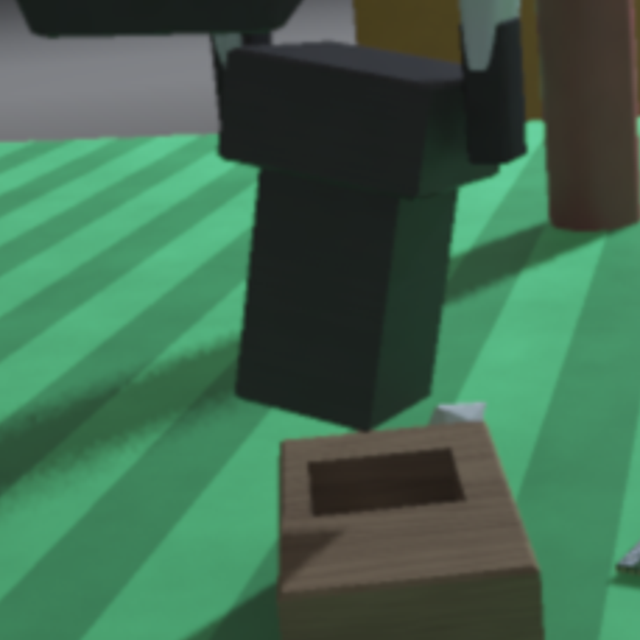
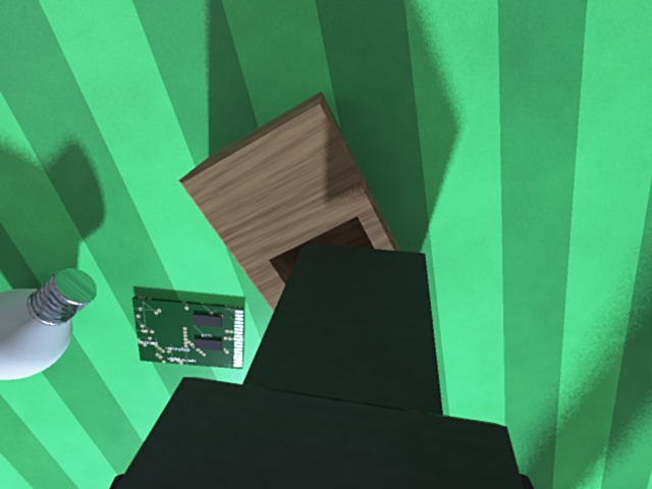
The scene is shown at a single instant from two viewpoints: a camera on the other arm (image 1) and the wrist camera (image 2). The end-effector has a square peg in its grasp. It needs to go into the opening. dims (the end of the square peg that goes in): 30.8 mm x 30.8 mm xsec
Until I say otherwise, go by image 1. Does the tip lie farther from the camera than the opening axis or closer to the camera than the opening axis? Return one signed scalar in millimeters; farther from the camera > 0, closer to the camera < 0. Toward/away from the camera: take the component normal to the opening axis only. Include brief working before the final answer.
Image 1: tip at (334, 399), opening at (383, 480)
Image 2: tip at (360, 293), opening at (335, 277)
Let g be the gap along the axis, d the offset away from image 1's camera, and s the offset to the right in image 1
s ≈ -8.8 mm
In image 1 it looks 17.7 mm out along the axis: 0.93 g + 0.36 d = 17.7
In image 2 it looks 4.8 mm out along the axis: 0.51 g + 0.79 d + 0.34 s = 4.8
Solving: g = 20.3 mm, d = -3.2 mm
So: -3.2
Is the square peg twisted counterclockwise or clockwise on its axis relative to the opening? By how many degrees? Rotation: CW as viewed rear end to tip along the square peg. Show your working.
Across its tip, its midline runs from (274, 383) to (396, 416)
Matched to the opening, that would run from (265, 393) to (402, 406)
So it's rolled about 28° clockwise
So: 28° clockwise
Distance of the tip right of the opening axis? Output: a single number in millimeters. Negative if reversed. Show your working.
Tip at (334, 399), opening at (383, 480)
Gap along the axis ≈ 20.3 mm
Pushed straight in, it lands at (342, 490)
Its miss has a component of 41.4 px left
Scale that way ≈ 4.7 px/mm
Offset = 41.4 / 4.7 = 8.8 mm
So: -8.8
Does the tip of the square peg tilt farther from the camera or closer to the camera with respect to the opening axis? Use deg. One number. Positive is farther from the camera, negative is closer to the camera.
0
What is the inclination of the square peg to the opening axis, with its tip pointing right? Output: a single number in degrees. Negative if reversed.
-12
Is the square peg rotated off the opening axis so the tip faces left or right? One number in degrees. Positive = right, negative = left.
-12
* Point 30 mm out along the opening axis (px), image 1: (372, 347)
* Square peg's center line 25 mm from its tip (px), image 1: (348, 284)
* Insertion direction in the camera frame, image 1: [0.07, 0.96, 0.26]
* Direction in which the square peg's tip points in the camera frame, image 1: [-0.14, 0.96, 0.24]
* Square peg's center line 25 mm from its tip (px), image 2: (350, 363)
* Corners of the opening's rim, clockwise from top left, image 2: (268, 259), (357, 216), (398, 293), (315, 329)
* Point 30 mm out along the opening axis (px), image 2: (338, 335)
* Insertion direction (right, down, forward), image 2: [0.00, -0.43, 0.90]
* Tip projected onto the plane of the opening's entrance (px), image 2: (354, 258)
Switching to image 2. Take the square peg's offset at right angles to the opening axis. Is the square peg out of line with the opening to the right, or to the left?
right
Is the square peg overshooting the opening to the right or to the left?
right
